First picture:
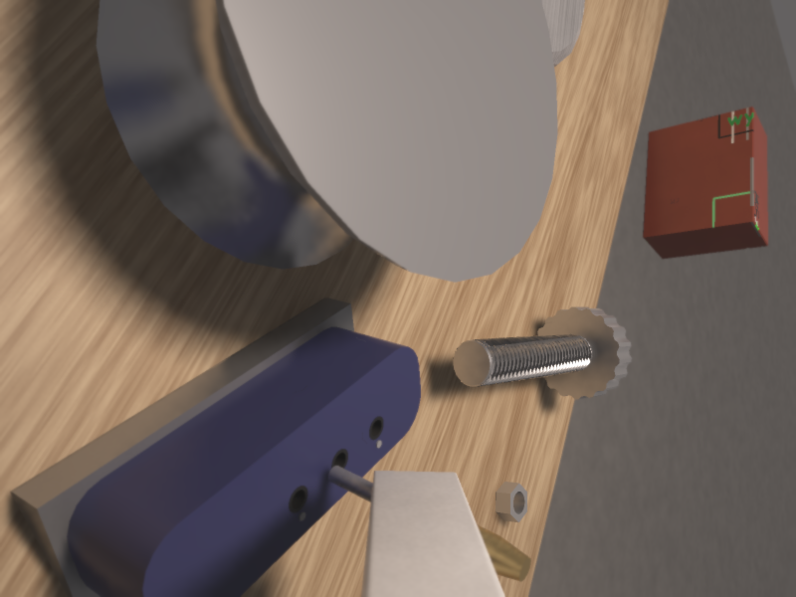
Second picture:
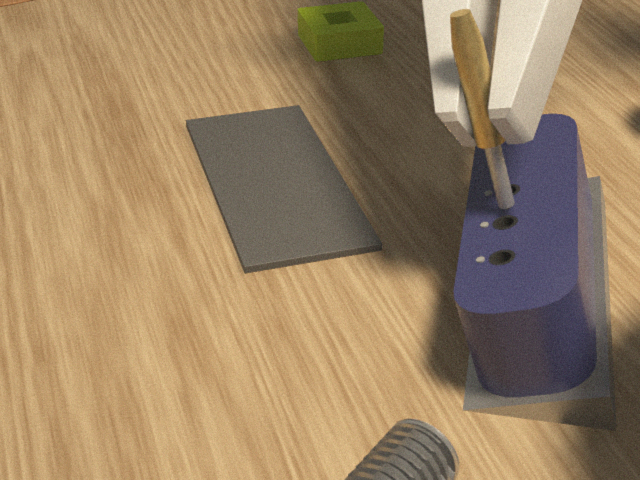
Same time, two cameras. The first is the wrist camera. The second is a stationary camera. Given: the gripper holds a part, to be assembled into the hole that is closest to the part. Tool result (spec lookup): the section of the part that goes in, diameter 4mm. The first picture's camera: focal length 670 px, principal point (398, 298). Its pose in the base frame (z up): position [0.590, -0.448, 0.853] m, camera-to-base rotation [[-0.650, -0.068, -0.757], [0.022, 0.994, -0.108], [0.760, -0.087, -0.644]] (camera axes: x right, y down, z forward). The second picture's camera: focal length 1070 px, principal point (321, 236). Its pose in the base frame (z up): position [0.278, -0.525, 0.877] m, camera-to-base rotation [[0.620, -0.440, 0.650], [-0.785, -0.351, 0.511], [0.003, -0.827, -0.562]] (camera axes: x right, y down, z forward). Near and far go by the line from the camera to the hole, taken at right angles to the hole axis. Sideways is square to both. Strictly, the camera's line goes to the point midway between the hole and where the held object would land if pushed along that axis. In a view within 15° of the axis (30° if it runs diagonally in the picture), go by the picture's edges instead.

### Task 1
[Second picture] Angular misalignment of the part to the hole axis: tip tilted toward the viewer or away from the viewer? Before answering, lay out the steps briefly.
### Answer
Tip at (507, 206)
50 mm back along its center line: (460, 14)
If it were straight, that would be at (460, 18)
The difference has a component of 4.4 px away from the viewer
At about 1.59 px/mm, that's 4.4 / 1.59 = 2.8 mm
Its rear end leans asin(2.8 / 50) = 3° that way, so its tip points toward the viewer
Final answer: Toward
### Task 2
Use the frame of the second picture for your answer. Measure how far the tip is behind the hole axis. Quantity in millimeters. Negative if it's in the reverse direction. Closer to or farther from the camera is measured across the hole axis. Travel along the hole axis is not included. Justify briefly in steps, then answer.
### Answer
The second picture: tip at (507, 206), hole at (505, 222)
The first picture: tip at (332, 472), hole at (339, 461)
Let g be the gap along the axis, d the offset away from the second picture's camera, and s the offset to the right in the second picture
s ≈ 1.3 mm
In the second picture it looks 3.6 mm out along the axis: 0.85 g + 0.52 d = 3.6
In the first picture it looks 3.1 mm across the axis (down is positive): 0.85 d - 0.52 s = 3.1
Solving: g = 1.5 mm, d = 4.4 mm
Final answer: 4.4
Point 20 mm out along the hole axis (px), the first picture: (408, 490)
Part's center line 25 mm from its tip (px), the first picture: (418, 516)
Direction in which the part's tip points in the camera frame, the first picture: [-0.79, -0.22, 0.58]
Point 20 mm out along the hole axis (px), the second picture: (487, 151)
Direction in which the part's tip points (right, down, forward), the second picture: [0.29, 0.85, 0.44]
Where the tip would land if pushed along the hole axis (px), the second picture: (508, 211)
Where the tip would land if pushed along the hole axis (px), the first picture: (327, 470)
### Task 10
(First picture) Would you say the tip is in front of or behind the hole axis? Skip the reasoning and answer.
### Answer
In front
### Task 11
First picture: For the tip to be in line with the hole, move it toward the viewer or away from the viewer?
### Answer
Away
